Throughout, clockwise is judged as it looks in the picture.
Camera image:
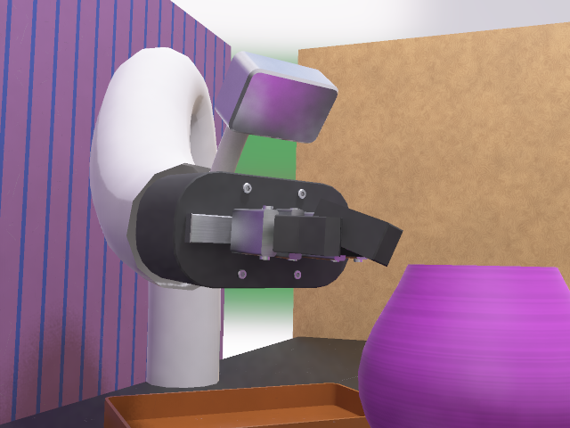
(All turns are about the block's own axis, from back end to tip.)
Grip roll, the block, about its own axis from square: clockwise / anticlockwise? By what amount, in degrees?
clockwise, 17°
